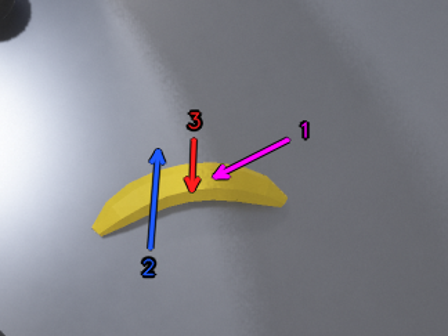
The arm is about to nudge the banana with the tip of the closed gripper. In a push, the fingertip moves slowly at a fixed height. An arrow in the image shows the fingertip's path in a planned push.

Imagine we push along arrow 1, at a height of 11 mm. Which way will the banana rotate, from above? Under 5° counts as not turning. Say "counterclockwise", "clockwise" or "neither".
clockwise
